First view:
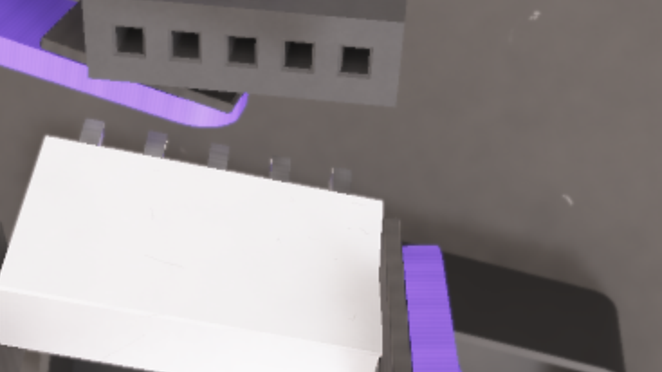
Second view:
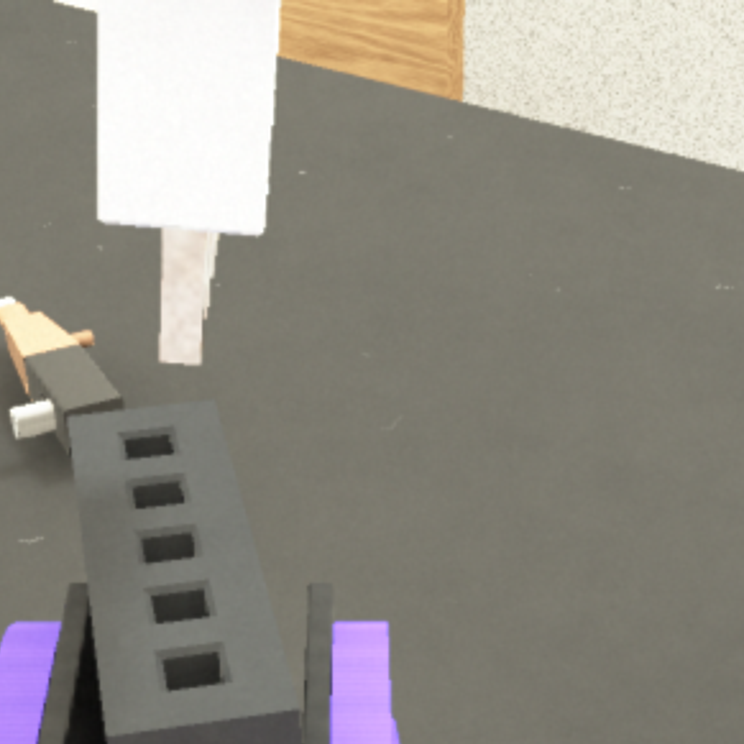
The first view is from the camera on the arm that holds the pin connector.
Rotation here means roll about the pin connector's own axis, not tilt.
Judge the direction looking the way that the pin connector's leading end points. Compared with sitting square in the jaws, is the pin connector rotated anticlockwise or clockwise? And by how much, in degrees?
12.3° clockwise
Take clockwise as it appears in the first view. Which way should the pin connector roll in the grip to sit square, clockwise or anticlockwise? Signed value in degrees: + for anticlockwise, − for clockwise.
12.3
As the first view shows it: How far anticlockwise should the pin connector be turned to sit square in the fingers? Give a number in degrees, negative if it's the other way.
12.3
